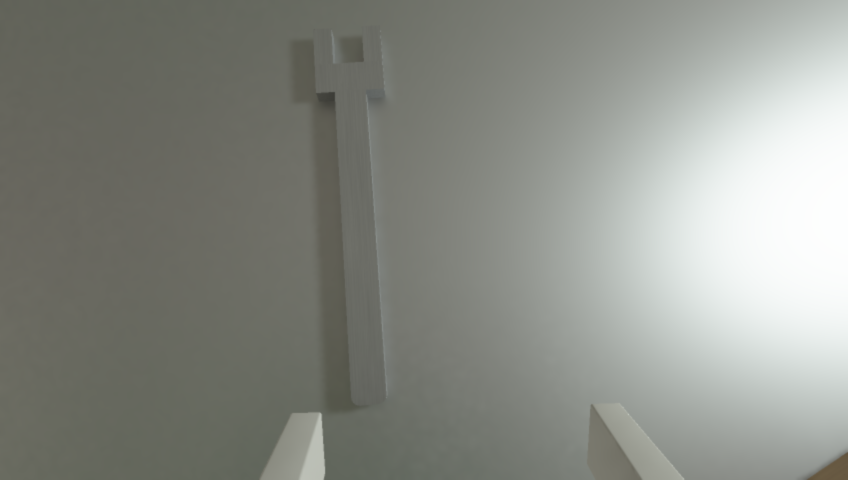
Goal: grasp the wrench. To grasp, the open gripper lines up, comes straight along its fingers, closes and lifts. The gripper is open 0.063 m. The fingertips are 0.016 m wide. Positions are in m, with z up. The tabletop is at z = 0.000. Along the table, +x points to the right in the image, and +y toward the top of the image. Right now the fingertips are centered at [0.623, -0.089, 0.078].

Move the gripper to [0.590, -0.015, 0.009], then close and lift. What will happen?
It's held firmly, and lifts cleanly.
